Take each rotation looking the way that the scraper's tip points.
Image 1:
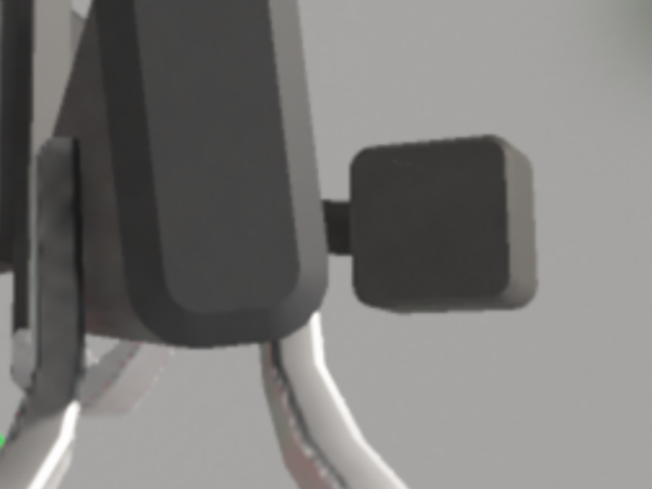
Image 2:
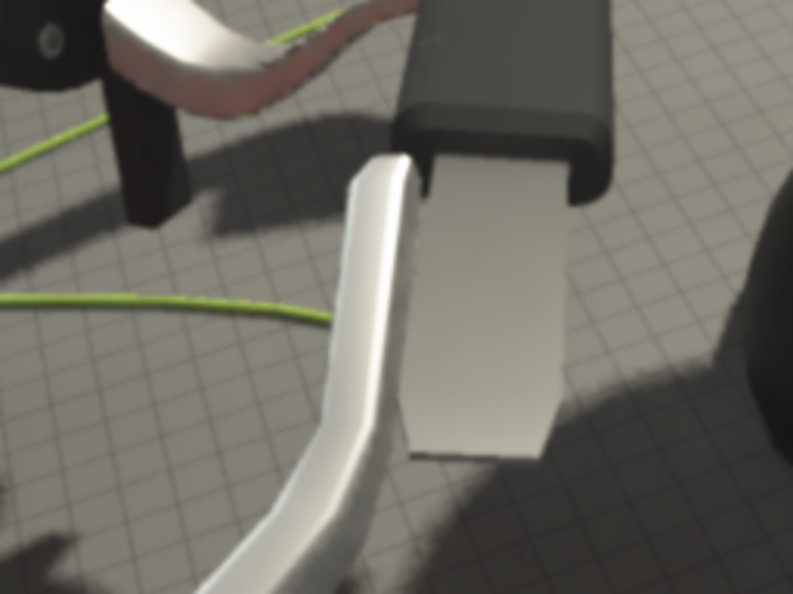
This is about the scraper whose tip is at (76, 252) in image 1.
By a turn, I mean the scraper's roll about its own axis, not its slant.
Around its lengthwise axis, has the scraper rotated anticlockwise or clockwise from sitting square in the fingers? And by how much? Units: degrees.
Anticlockwise, 6 degrees

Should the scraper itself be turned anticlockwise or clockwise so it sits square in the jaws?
Clockwise
